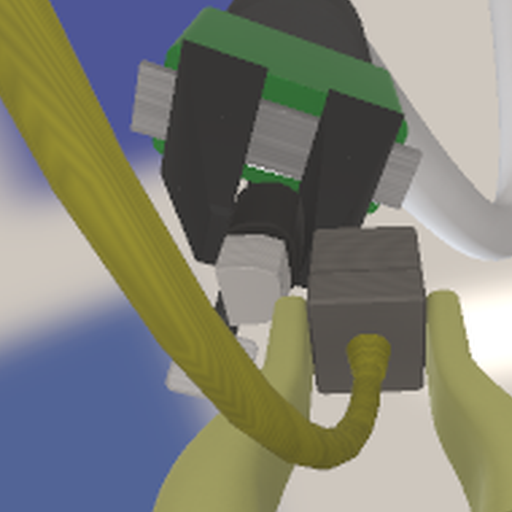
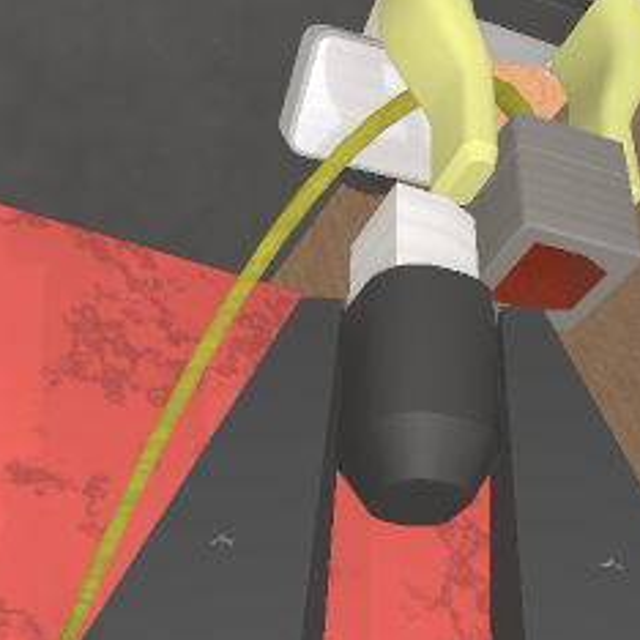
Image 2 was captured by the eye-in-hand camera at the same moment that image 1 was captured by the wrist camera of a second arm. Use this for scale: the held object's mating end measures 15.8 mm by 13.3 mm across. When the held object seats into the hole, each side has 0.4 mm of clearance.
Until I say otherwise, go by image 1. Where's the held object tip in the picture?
(252, 297)
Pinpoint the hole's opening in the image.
(367, 273)
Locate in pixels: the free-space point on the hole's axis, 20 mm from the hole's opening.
(366, 225)
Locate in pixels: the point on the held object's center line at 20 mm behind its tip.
(263, 249)
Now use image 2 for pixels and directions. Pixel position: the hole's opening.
(549, 282)
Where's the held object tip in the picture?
(415, 226)
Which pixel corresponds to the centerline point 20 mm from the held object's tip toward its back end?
(417, 345)
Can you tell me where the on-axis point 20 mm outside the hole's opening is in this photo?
(561, 397)
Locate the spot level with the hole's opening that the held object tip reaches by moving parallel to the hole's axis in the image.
(415, 217)
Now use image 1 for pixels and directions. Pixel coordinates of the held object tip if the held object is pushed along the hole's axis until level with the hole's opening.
(250, 302)
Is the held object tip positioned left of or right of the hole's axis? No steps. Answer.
left
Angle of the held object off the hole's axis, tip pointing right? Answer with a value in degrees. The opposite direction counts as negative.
0
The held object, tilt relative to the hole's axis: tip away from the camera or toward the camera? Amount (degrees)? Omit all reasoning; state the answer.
1 deg toward
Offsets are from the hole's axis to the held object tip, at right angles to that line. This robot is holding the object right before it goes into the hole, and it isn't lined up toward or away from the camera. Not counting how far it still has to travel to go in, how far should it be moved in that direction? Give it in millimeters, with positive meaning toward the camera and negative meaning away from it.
+11.1 mm
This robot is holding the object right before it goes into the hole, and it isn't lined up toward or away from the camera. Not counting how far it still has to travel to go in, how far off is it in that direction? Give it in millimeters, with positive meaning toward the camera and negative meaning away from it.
-11.1 mm
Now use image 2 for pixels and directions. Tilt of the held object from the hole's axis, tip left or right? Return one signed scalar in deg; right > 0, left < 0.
-1
